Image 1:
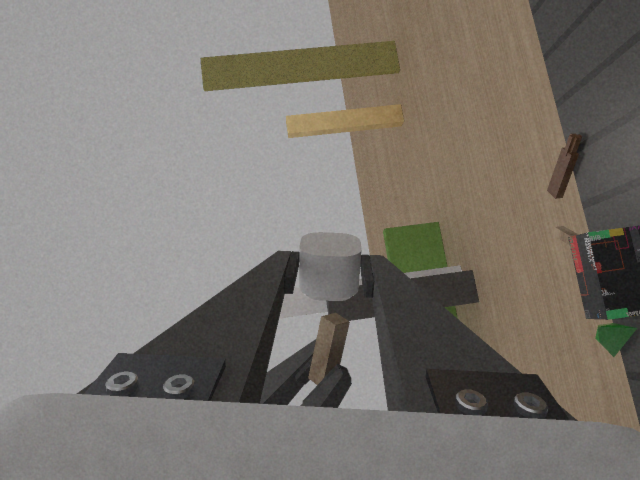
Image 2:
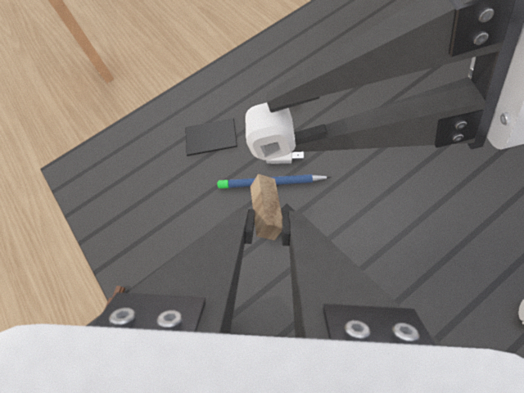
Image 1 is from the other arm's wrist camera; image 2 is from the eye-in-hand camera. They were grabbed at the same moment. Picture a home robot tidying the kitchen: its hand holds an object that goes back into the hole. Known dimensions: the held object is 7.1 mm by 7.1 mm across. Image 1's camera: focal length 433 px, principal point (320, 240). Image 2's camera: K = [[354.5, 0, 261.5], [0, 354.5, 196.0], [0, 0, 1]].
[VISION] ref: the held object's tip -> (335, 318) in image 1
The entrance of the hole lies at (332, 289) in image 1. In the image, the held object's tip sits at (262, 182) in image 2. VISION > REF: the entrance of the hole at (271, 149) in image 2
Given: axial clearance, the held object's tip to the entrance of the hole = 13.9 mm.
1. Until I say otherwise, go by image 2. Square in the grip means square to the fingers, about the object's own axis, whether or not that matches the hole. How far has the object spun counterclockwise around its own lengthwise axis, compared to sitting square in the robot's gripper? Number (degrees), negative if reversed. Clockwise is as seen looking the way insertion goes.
-25
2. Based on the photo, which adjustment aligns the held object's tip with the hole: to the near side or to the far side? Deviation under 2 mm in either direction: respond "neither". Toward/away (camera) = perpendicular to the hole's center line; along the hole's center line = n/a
Near side
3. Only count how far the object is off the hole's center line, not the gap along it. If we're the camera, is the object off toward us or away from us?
away from us
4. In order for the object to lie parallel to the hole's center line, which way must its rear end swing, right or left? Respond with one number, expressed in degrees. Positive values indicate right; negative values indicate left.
-4
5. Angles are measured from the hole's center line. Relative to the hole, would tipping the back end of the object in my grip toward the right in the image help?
No
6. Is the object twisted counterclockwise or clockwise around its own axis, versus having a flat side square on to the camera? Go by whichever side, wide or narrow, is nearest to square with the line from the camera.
Clockwise
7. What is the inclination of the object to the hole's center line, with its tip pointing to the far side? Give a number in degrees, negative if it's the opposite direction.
10
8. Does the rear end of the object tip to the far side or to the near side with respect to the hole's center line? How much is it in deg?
Near side, 10°
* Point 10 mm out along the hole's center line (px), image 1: (330, 316)
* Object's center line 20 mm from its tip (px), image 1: (324, 369)
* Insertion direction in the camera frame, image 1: [0.03, -0.93, -0.38]
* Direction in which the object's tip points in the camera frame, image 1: [0.19, -0.94, -0.27]
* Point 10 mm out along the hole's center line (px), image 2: (272, 169)
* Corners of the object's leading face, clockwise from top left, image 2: (258, 173), (274, 178), (266, 190), (250, 186)
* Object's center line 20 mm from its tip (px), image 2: (268, 221)
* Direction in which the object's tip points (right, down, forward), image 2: [-0.11, -0.71, 0.69]
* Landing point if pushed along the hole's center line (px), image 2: (260, 155)
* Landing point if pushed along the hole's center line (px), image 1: (337, 282)
